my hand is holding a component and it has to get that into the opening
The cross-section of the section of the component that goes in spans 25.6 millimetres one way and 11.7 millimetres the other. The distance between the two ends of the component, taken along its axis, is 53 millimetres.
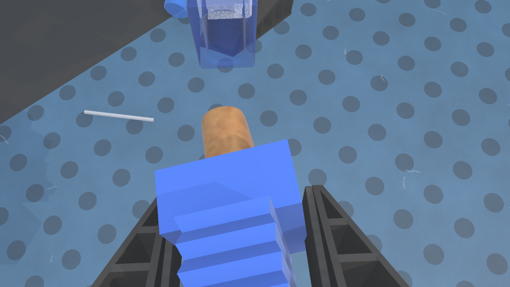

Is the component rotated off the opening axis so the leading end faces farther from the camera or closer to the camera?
farther

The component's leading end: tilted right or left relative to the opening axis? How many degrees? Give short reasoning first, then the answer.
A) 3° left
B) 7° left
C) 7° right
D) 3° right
Leading end at [228, 131]
30 mm back along its center line: [246, 236]
If it were straight, that would be at [231, 243]
The difference has a component of 13.8 px right
At about 4.08 px/mm, that's 13.8 / 4.08 = 3.4 mm
Its tail end leans asin(3.4 / 30) = 7° that way, so its leading end points left
=> B

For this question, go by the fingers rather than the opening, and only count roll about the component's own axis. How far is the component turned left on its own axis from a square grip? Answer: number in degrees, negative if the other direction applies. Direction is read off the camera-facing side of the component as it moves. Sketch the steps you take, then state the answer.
Across its leading end, its midline runs from [209, 136] to [247, 127]
Square in the fingers, that would run from [208, 134] to [248, 129]
So it's rolled about 10° left
=> 10

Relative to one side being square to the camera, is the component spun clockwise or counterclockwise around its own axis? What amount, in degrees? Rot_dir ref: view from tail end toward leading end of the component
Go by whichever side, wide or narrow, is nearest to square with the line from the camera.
8° counterclockwise

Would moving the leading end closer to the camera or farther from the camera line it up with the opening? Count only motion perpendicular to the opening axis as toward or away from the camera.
closer

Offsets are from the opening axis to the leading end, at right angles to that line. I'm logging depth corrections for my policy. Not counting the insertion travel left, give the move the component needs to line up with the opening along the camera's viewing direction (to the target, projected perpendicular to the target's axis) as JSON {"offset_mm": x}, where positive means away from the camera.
{"offset_mm": -4.9}

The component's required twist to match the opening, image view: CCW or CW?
CW

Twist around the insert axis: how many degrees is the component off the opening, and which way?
9°, counterclockwise

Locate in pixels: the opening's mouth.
[225, 41]

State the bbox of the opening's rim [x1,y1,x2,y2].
[202, 13, 245, 63]

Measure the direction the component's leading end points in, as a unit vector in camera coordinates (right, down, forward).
[-0.16, -0.83, 0.53]

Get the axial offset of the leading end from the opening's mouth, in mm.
26.1

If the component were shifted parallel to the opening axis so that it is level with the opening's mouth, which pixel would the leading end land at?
[226, 50]
